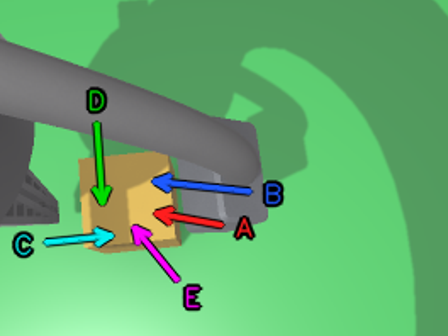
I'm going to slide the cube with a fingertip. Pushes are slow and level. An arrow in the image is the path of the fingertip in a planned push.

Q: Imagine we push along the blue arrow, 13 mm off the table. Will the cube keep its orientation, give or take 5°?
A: No.

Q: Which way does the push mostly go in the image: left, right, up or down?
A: left

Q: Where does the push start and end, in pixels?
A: From (249, 191) to (155, 181)
